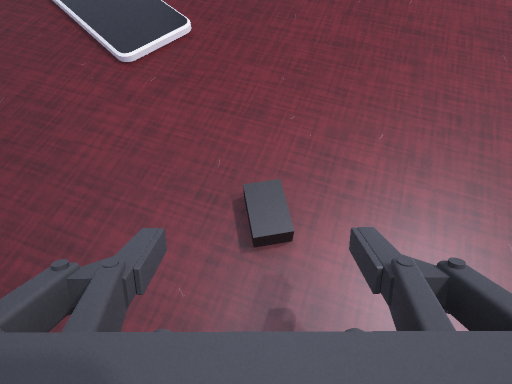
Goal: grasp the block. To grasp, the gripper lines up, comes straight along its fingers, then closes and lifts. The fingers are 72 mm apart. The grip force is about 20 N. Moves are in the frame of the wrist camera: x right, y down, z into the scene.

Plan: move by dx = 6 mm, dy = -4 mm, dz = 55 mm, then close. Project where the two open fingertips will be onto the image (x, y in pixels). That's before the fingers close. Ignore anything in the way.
(203, 217) and (332, 217)

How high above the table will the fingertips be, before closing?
9 mm

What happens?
It's held firmly, and lifts cleanly.
